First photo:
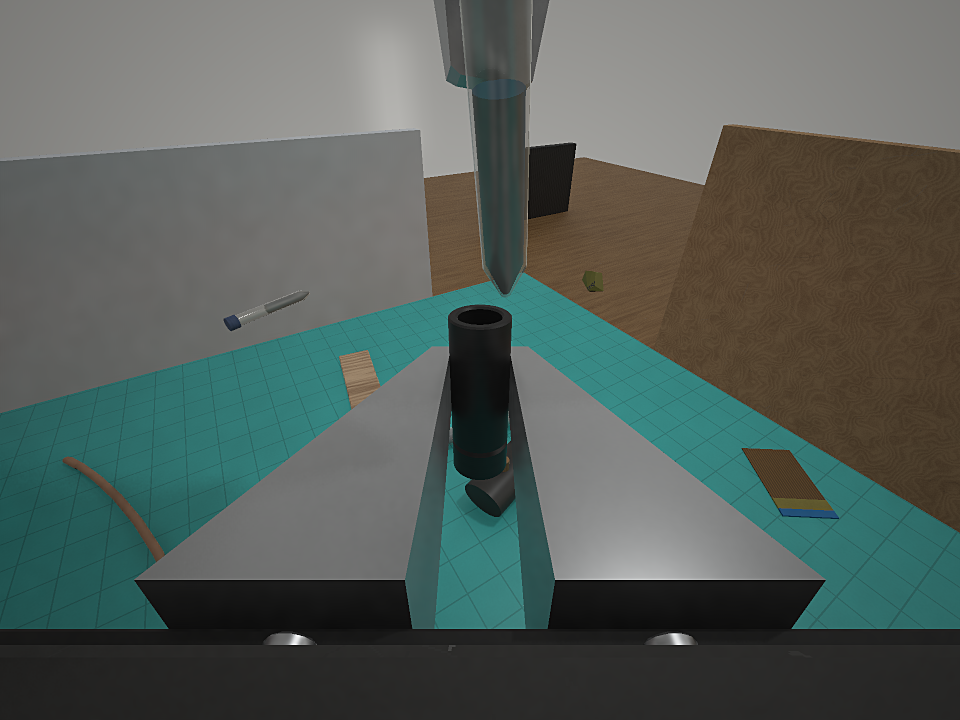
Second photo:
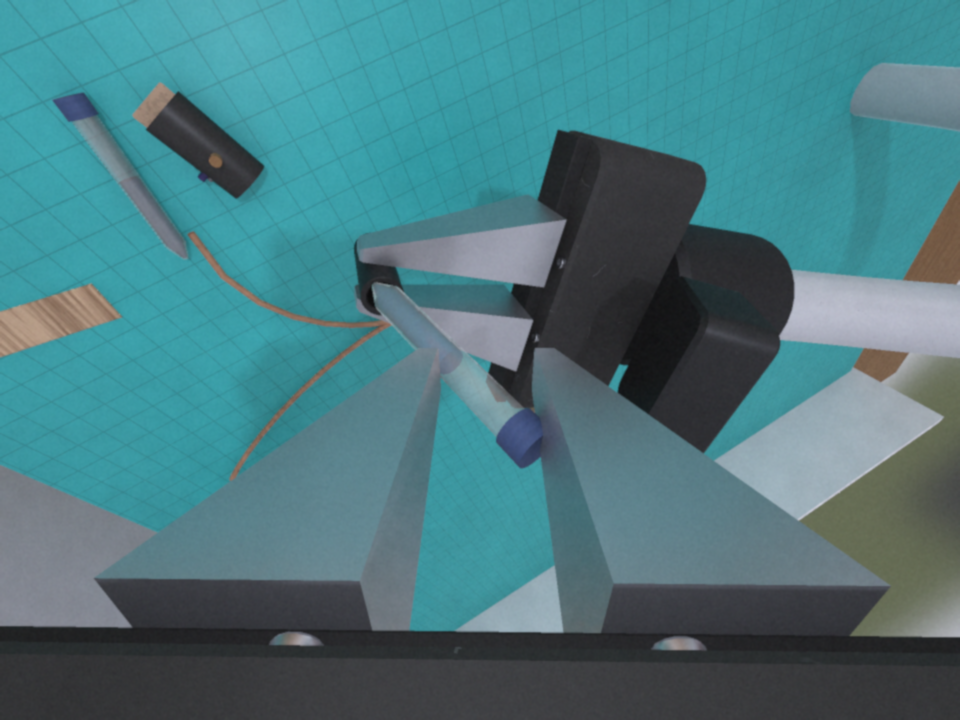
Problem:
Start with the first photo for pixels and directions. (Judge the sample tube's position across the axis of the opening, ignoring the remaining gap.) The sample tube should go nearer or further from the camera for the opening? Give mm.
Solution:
Nearer, 3.5 mm.
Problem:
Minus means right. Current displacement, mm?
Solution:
-5.7 mm
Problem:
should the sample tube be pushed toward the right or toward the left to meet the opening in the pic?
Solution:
toward the left
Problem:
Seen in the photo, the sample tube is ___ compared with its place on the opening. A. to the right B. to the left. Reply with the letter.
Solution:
A
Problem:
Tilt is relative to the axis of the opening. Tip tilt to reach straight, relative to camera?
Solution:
24° toward the camera.
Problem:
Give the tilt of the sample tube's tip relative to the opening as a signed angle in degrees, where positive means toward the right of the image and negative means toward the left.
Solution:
+3°
